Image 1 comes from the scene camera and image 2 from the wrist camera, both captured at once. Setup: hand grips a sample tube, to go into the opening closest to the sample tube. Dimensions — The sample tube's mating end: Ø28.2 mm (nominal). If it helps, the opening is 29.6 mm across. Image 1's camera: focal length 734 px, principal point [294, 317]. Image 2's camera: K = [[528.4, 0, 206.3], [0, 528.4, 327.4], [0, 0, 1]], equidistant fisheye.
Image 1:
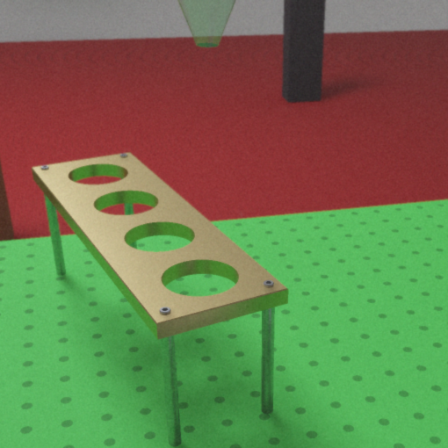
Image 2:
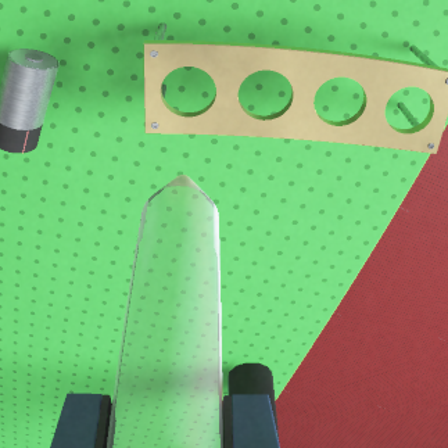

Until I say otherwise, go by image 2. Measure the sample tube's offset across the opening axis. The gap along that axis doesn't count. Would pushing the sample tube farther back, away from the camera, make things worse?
Yes
